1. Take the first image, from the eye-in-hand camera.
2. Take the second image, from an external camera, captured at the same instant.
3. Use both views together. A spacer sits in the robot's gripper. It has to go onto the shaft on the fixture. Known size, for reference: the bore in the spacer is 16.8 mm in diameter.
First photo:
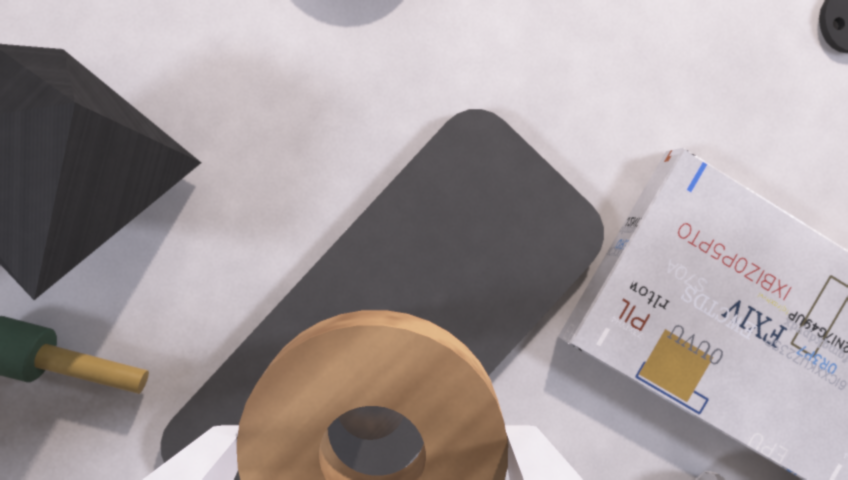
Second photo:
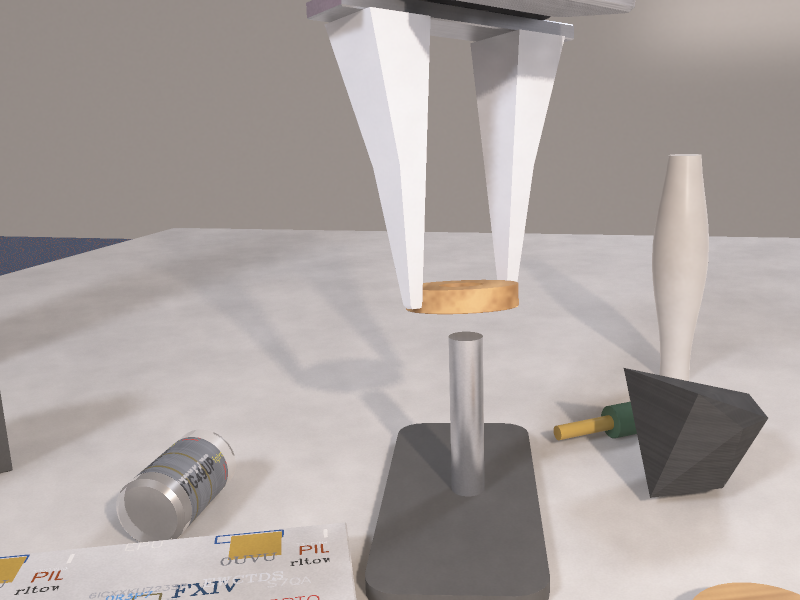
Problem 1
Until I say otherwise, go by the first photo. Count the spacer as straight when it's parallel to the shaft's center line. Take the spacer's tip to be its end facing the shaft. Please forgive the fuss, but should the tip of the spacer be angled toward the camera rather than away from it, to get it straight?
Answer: No

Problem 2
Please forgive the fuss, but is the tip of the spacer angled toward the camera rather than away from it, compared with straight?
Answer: Yes

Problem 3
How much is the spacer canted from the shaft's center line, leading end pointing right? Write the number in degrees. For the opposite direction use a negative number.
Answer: 4

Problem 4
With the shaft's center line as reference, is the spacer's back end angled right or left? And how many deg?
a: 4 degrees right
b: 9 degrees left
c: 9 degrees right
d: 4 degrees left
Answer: d
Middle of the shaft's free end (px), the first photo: [371, 405]
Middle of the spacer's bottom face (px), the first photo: [376, 430]
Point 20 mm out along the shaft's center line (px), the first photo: [369, 446]
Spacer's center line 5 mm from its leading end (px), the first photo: [374, 444]
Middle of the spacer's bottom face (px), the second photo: [462, 307]
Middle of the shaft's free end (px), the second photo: [465, 336]
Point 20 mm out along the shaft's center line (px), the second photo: [464, 285]
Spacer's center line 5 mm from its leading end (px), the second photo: [461, 294]
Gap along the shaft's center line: 11.5 mm
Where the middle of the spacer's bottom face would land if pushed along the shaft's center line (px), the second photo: [462, 336]
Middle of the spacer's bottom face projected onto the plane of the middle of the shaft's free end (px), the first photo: [377, 408]

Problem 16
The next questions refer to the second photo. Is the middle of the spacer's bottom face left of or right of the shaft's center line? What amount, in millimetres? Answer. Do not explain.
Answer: 1.2 mm left

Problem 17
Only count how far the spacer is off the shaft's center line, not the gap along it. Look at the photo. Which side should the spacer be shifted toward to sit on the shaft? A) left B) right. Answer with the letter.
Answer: B
